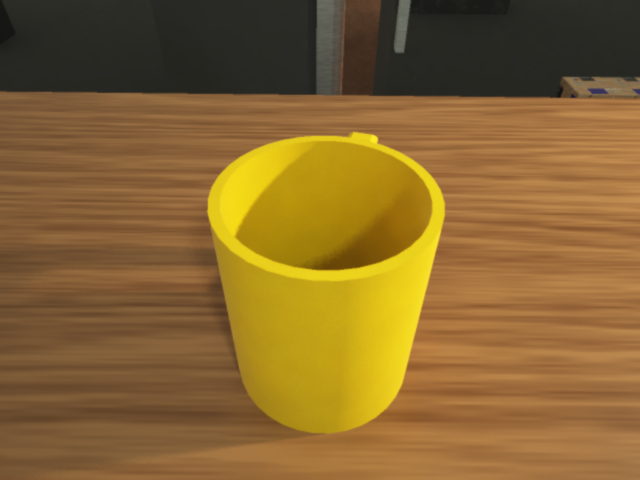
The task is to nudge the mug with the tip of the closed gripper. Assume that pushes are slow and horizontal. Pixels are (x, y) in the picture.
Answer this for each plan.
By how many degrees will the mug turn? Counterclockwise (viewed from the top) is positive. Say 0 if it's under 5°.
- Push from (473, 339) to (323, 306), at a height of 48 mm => -21
